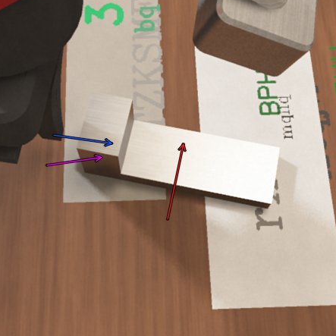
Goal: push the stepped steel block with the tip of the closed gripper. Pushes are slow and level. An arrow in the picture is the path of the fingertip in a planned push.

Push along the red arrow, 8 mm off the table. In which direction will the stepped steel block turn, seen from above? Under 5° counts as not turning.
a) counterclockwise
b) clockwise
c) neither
a
